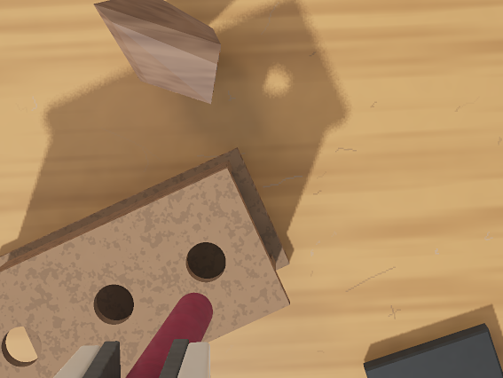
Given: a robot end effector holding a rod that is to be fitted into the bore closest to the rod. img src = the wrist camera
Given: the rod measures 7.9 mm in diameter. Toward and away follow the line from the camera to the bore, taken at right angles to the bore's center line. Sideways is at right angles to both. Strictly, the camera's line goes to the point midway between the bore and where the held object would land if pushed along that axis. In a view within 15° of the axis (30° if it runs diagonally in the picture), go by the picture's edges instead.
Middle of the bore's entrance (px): (205, 262)
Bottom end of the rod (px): (194, 312)
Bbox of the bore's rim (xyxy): [185, 242, 225, 282]
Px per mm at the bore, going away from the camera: 4.0
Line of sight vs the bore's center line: 18°
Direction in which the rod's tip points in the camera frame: [0.02, 0.11, 0.99]
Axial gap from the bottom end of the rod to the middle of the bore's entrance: 28 mm
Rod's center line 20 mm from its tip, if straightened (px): (178, 354)
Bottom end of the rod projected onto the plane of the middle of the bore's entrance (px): (209, 268)
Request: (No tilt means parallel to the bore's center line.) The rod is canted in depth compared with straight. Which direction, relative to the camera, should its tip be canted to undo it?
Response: Toward the camera
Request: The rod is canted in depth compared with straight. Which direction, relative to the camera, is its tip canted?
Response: Away from the camera
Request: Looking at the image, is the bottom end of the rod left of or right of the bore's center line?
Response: Right
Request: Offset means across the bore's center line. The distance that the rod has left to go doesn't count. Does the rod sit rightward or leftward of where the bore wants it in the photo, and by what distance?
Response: Rightward, 1 mm
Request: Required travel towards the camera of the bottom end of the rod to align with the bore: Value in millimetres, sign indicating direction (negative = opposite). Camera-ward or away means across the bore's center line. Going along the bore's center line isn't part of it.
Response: 1
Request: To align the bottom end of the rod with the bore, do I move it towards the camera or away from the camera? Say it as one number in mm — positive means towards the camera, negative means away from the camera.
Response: 1
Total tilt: 7°
